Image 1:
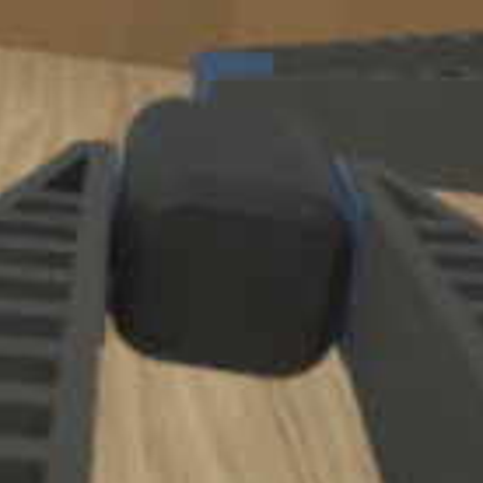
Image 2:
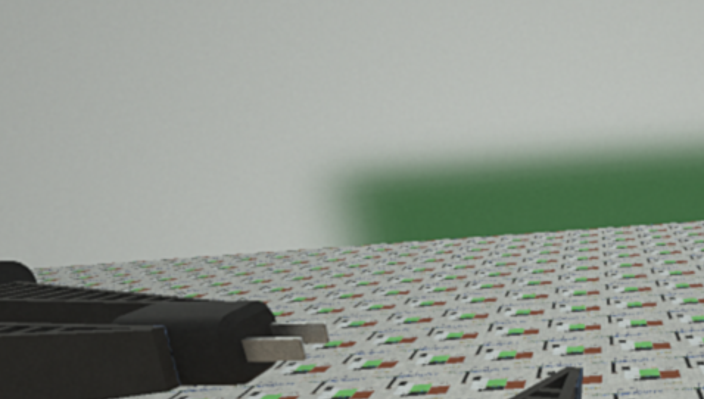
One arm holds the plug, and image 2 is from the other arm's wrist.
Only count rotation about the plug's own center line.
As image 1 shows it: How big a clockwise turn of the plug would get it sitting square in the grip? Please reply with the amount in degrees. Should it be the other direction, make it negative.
-5
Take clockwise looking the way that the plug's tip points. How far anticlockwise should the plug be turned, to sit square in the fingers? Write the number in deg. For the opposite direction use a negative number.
+5
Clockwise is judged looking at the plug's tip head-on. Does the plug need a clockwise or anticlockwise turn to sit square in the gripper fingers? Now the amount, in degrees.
Clockwise, 5 deg
